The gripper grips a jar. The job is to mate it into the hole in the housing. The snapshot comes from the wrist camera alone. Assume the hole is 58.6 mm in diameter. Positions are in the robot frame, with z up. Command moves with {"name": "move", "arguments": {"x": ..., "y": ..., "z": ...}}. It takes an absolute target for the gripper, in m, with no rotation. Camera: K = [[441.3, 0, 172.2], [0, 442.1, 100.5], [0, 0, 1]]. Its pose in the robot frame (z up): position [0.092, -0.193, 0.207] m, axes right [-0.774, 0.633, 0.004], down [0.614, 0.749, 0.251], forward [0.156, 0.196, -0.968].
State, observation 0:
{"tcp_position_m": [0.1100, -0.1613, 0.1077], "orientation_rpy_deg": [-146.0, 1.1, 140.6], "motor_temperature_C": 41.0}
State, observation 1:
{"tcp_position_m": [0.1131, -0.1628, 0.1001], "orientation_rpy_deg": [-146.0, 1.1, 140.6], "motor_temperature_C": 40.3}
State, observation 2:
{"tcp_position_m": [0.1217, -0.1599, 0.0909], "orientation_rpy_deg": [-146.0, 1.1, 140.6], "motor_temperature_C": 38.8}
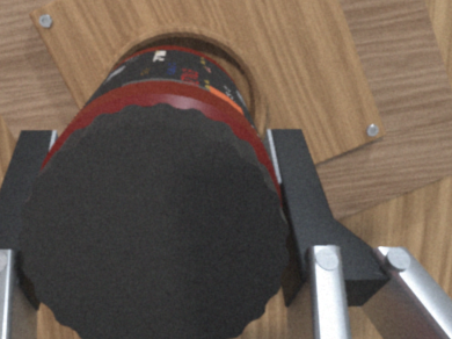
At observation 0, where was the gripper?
[0.1100, -0.1613, 0.1077]
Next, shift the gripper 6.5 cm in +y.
{"name": "move", "arguments": {"x": 0.1217, "y": -0.0949, "z": 0.0909}}
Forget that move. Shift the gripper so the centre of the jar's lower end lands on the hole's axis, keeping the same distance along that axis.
{"name": "move", "arguments": {"x": 0.1185, "y": -0.1573, "z": 0.0909}}
